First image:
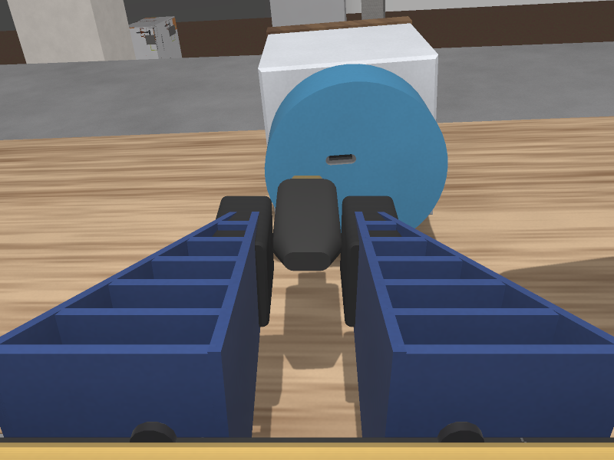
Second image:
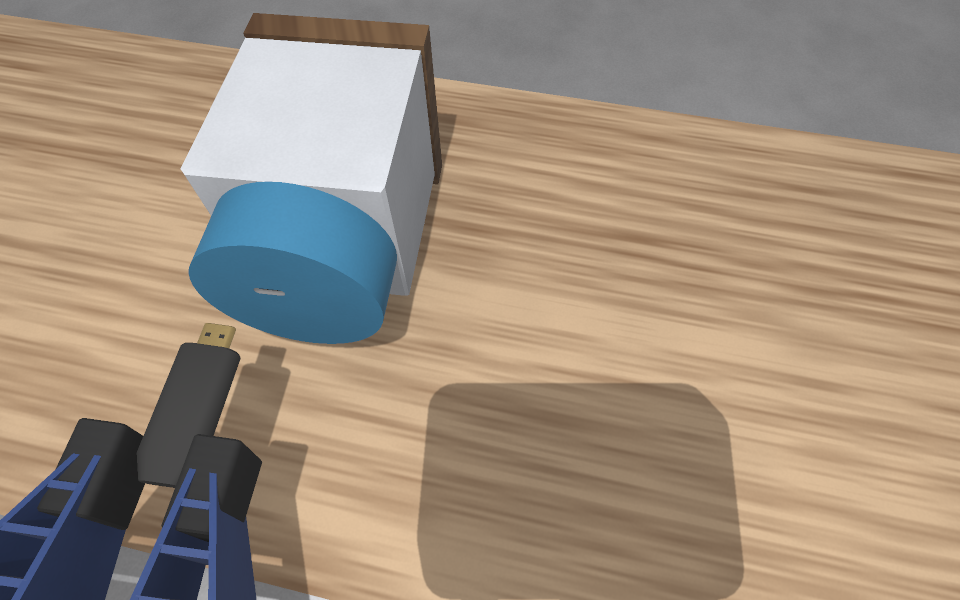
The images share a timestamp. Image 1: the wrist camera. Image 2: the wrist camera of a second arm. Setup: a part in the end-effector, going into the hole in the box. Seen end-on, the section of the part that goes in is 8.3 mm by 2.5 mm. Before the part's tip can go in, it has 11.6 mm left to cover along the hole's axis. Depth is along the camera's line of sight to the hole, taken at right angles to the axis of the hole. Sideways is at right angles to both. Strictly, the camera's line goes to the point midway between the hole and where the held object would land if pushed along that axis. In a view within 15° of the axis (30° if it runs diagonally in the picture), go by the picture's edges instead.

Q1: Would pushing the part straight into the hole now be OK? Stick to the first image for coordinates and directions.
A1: Not yet. Roll the part 4° counterclockwise, as seen from its tail end. Shift the part 9.7 mm right. Then push it straight in.
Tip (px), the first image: (307, 179)
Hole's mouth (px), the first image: (340, 159)
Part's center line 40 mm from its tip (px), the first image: (307, 259)
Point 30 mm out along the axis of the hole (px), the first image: (347, 207)
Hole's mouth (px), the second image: (269, 291)
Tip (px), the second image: (220, 326)
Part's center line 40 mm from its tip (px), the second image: (162, 480)
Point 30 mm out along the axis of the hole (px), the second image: (233, 395)
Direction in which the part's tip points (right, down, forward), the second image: [0.12, -0.86, 0.49]
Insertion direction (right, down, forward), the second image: [0.12, -0.86, 0.49]
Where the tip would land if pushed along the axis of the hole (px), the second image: (235, 288)
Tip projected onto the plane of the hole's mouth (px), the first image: (306, 162)
